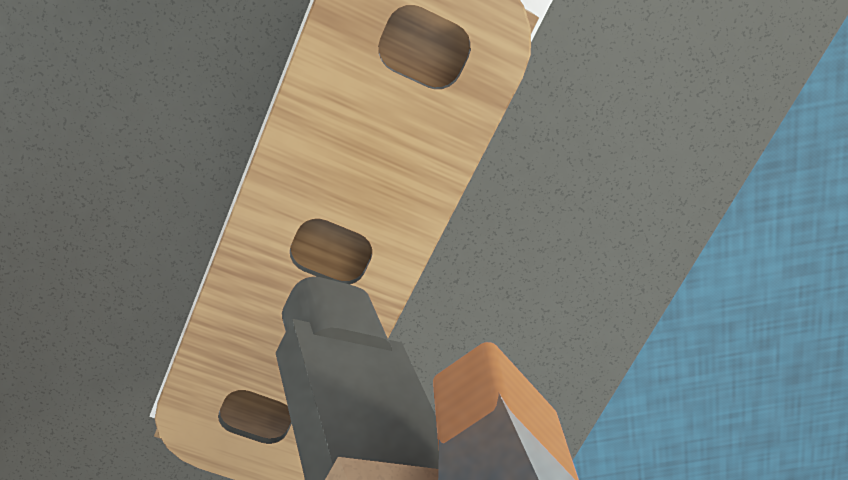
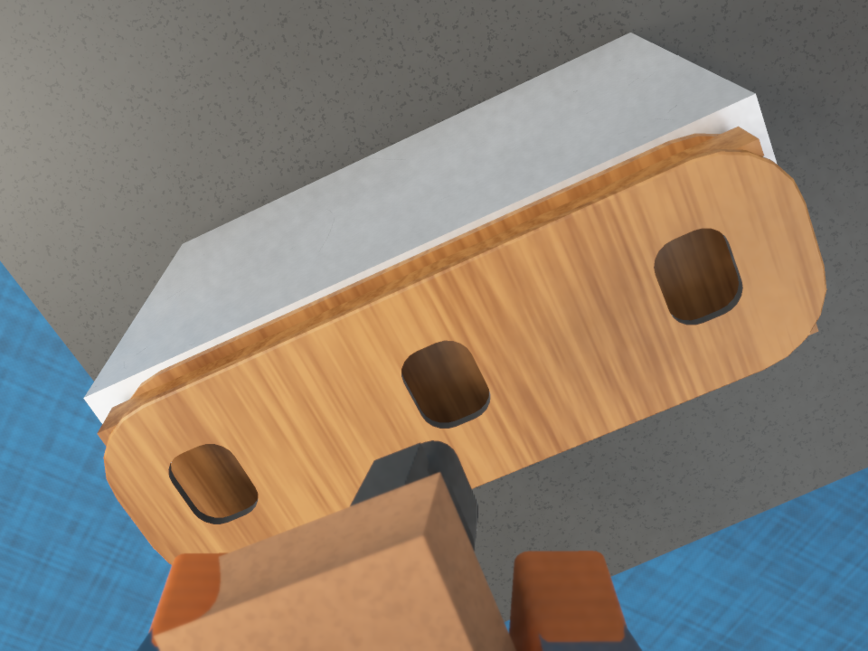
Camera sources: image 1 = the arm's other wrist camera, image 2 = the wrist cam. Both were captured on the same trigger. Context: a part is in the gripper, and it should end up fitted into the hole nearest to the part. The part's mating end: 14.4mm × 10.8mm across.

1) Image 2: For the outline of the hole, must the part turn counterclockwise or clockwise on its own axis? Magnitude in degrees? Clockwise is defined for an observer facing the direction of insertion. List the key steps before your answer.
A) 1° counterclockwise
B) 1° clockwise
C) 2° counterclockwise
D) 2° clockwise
Across its tip, its midline runs from (400,502) to (465,477)
Matched to the hole, that would run from (401,503) to (465,477)
So it's rolled about 2° clockwise
Answer: C
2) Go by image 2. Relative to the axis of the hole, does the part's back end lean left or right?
Left
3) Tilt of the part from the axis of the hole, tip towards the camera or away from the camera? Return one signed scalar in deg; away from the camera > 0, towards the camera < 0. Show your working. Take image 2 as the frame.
Tip at (433,490)
30 mm back along its center line: (409,576)
If it were straight, that would be at (443,642)
The difference has a component of 60.5 px towards the camera
At about 6.94 px/mm, that's 60.5 / 6.94 = 8.7 mm
Its back end leans asin(8.7 / 30) = 17° that way, so its tip points away from the camera
Answer: 17
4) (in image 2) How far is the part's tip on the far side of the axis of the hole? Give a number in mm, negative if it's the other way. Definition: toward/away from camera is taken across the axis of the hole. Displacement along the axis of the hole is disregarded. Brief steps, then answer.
Image 2: tip at (433,490), hole at (446,385)
Image 1: tip at (325,305), hole at (331,252)
Let g be the gap along the axis, d the offset away from image 2's camera, and s the offset to the right in image 2
s ≈ -3.6 mm
In image 2 it looks 14.7 mm out along the axis: 0.48 g + 0.88 d + 0.02 s = 14.7
In image 1 it looks 9.0 mm out along the axis: 0.43 g - 0.49 d + 0.76 s = 9.0
Solving: g = 28.6 mm, d = 1.2 mm
Answer: 1.2
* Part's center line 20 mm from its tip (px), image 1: (353,384)
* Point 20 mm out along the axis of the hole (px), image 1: (322,299)
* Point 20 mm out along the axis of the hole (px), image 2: (453,447)
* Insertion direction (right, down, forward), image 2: [-0.04, -0.41, 0.91]
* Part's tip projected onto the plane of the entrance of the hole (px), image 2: (426,394)
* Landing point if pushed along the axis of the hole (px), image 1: (338,237)
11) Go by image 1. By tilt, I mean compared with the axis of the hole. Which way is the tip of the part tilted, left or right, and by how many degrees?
Left, 17 degrees
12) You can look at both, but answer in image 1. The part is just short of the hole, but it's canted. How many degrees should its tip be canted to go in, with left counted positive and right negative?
-17°
